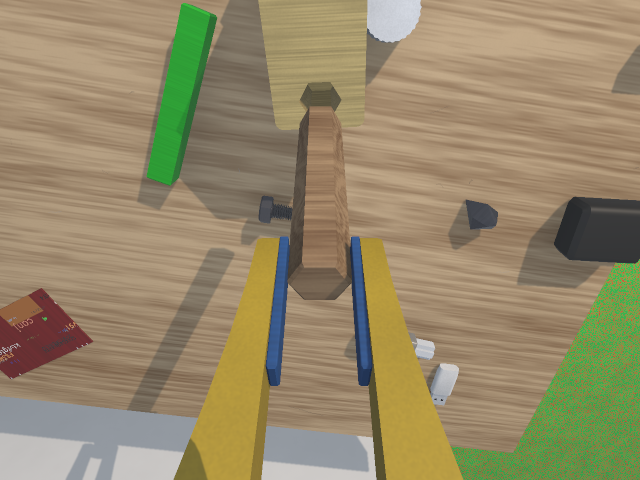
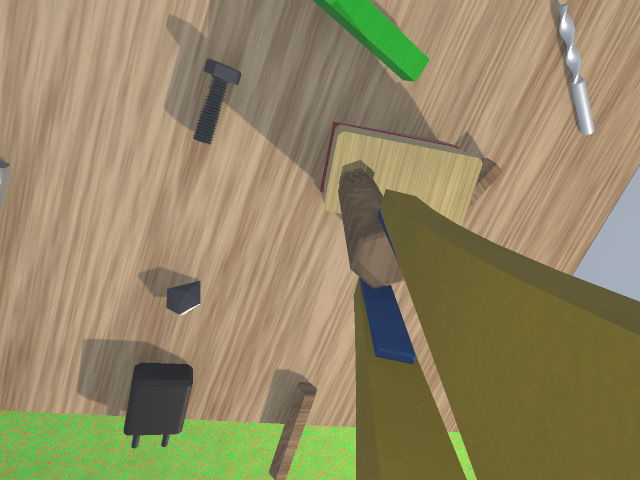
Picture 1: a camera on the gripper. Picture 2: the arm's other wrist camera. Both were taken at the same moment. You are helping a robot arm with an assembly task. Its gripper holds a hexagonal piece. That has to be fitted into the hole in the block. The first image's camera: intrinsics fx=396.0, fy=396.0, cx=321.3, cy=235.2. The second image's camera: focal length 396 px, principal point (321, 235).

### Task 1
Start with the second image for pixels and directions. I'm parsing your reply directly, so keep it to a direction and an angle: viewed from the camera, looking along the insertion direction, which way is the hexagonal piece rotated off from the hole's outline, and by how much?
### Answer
clockwise 3°
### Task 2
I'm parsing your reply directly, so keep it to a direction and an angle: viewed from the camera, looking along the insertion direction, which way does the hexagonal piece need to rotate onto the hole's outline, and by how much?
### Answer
counterclockwise 3°
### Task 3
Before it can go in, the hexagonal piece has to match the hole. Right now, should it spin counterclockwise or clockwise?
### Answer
counterclockwise
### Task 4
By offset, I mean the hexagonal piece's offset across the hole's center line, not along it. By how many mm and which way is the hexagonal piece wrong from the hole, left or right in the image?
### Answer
2 mm left
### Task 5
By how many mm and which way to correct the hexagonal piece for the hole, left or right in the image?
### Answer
2 mm right
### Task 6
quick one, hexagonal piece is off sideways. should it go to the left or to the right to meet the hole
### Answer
to the right
